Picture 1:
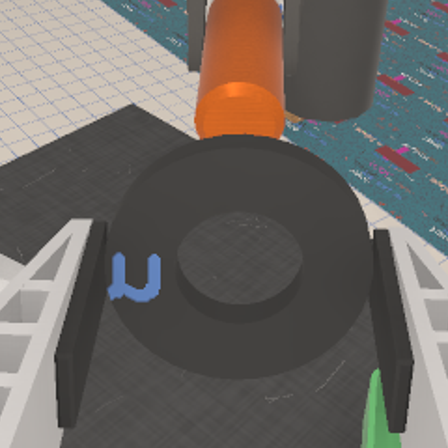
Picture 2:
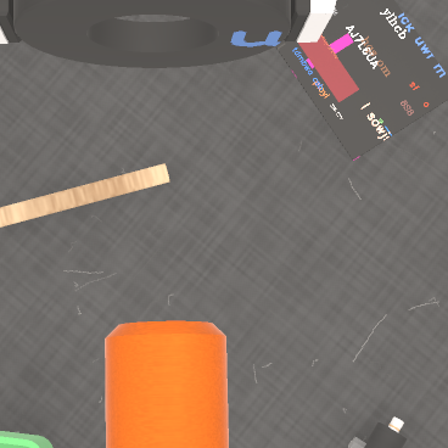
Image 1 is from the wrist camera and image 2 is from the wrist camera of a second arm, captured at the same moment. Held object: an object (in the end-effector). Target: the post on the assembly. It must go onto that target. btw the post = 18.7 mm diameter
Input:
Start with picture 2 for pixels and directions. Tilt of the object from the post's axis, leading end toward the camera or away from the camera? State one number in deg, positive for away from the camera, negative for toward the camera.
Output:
7
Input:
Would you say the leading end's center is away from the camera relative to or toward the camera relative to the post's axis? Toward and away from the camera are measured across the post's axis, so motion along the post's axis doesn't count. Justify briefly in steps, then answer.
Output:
Picture 2: leading end at (153, 34), post at (165, 324)
Picture 1: leading end at (240, 251), post at (239, 126)
Let g be the gap along the axis, d the offset away from picture 2's camera, and s the offset to the right in picture 2
s ≈ -1.2 mm
In picture 2 it looks 44.4 mm out along the axis: 1.0 g - 0.07 d = 44.4
In picture 1 it looks 19.8 mm out along the axis: 0.55 g + 0.84 d = 19.8
Solving: g = 44.0 mm, d = -5.3 mm
Answer: Toward
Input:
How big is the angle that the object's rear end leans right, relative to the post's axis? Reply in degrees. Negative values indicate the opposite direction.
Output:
0
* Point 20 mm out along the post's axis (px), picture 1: (236, 186)
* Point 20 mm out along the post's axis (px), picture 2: (163, 197)
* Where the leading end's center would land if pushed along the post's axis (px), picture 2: (157, 322)
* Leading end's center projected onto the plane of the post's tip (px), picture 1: (246, 104)
